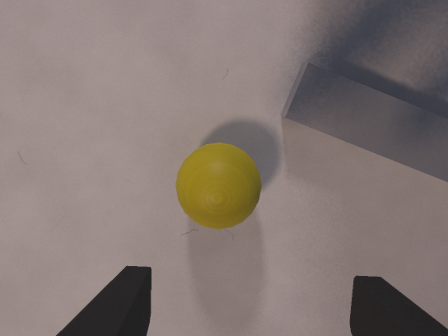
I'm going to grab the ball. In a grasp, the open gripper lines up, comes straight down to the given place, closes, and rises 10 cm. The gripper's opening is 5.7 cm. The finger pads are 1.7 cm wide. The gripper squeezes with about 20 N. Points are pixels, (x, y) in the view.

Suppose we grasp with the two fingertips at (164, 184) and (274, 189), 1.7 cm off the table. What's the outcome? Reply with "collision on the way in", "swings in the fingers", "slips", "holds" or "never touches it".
holds
